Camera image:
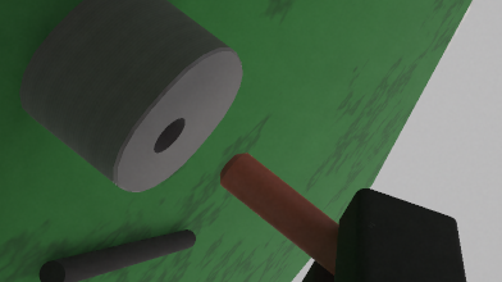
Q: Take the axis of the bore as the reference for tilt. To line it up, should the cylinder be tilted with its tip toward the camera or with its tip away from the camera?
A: Tilt it 3° with its tip away from the camera.

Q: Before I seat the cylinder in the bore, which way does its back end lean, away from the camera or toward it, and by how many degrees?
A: Away from the camera, by 3 degrees.

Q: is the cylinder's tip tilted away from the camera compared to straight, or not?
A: no

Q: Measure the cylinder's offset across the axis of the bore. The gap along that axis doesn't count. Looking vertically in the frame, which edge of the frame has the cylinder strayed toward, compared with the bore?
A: The top edge

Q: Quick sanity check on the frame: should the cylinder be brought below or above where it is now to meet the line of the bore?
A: Below

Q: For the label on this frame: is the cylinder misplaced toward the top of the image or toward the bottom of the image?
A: Top

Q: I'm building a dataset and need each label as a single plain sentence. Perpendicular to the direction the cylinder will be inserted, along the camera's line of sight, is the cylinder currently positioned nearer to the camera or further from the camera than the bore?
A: It is positioned nearer to the camera.
